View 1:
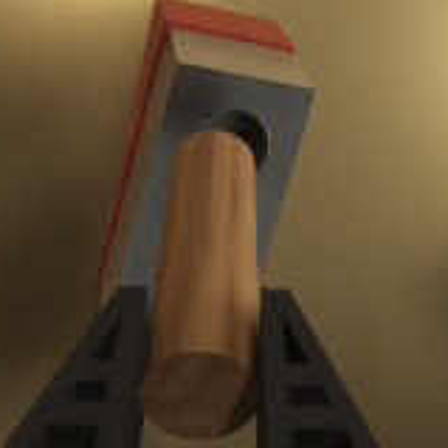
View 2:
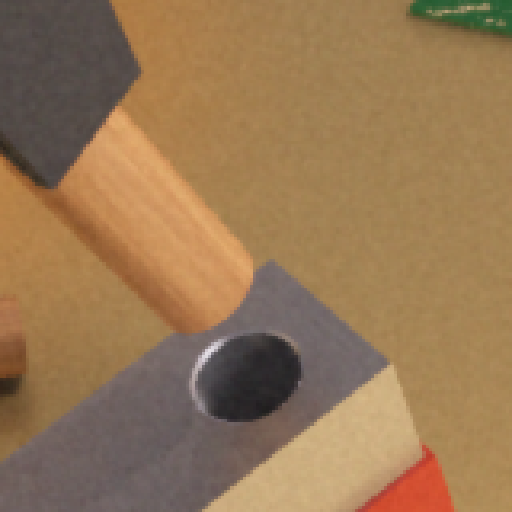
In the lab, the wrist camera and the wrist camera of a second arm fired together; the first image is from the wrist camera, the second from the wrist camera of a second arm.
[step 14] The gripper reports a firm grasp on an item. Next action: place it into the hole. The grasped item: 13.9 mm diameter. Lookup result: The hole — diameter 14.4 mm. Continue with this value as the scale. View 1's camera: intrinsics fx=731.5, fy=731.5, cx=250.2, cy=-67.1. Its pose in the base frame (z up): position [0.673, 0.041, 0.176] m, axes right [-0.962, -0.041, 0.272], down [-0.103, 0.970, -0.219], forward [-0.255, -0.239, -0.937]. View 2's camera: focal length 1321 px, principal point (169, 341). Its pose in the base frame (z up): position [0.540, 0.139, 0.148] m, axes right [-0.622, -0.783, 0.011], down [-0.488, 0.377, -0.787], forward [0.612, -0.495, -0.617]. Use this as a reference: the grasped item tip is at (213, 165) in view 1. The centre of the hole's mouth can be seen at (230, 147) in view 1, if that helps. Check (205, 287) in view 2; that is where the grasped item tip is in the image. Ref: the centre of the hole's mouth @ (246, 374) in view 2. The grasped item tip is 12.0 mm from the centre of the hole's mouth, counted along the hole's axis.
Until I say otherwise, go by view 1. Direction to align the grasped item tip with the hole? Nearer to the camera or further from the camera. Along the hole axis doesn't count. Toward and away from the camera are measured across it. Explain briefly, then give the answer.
View 1: tip at (213, 165), hole at (230, 147)
View 2: tip at (205, 287), hole at (246, 374)
Let g be the gap along the axis, d the offset away from view 1's camera, and s the offset to the right in view 1
s ≈ -3.8 mm
In view 1 it looks 1.7 mm out along the axis: 0.47 g + 0.88 d + 0.03 s = 1.7
In view 2 it looks 12.2 mm out along the axis: 0.65 g - 0.54 d - 0.54 s = 12.2
Solving: g = 12.0 mm, d = -4.3 mm
Final answer: Further
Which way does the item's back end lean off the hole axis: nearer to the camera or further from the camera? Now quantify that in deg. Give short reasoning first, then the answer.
Tip at (213, 165)
30 mm back along its center line: (204, 311)
If it were straight, that would be at (244, 277)
The difference has a component of 22.5 px further from the camera
At about 6.75 px/mm, that's 22.5 / 6.75 = 3.3 mm
Its back end leans asin(3.3 / 30) = 6° that way, so its tip points nearer to the camera
Final answer: 6° further
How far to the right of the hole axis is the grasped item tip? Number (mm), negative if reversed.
-3.8
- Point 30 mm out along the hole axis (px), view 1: (262, 241)
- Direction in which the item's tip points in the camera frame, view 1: [-0.01, -0.34, 0.94]
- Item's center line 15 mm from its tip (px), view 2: (140, 217)
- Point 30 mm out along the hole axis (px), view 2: (170, 221)
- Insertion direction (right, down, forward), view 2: [0.33, 0.60, 0.73]
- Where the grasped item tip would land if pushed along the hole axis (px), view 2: (233, 343)
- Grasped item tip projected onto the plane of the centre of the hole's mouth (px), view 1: (204, 133)
